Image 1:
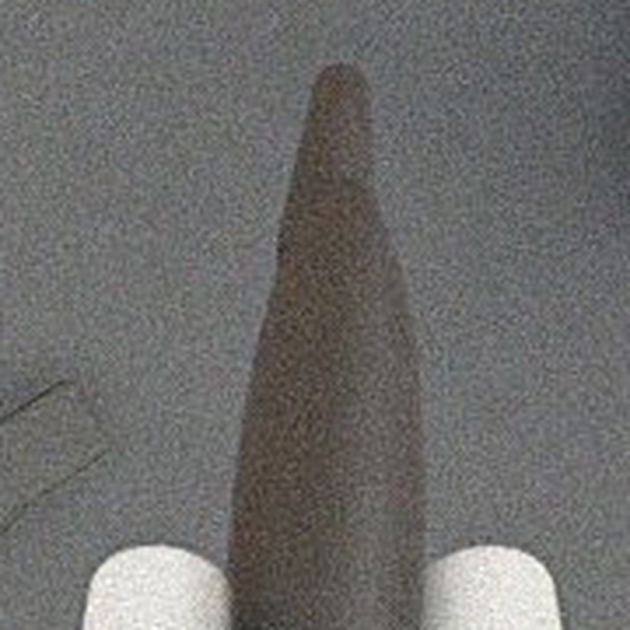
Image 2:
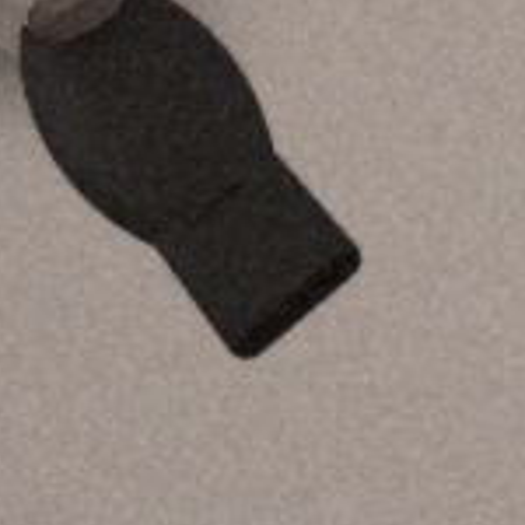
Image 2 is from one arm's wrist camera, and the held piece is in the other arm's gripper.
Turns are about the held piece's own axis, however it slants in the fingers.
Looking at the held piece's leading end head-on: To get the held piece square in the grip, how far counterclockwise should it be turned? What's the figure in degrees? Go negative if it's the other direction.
-13
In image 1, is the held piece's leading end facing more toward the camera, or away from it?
Away
